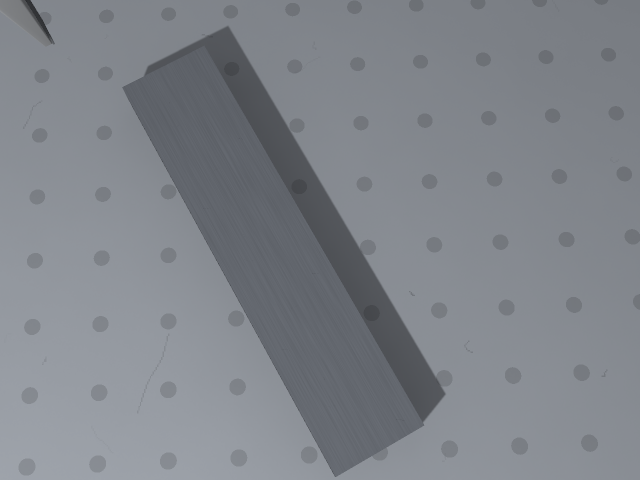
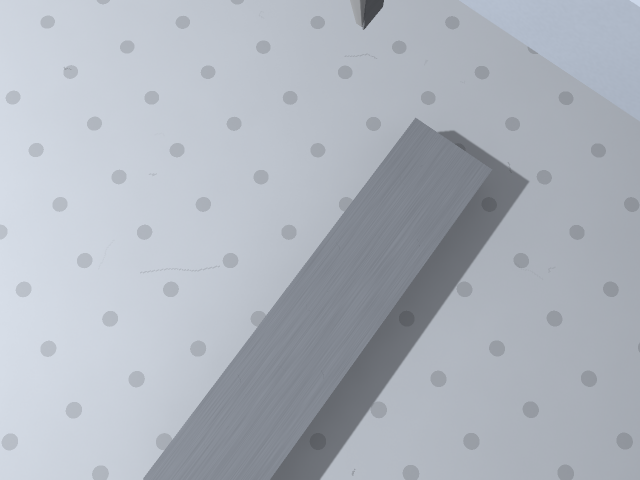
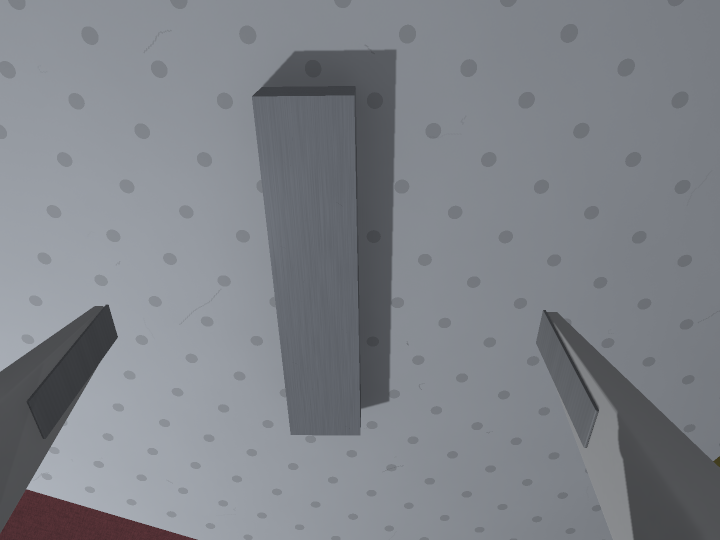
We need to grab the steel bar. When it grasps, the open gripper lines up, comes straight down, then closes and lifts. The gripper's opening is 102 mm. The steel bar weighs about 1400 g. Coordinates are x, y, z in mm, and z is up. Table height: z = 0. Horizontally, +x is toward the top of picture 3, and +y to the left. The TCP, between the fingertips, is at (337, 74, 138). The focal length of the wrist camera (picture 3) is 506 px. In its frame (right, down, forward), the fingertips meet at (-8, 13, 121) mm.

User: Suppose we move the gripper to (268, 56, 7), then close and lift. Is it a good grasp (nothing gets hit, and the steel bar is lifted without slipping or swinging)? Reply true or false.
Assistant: false
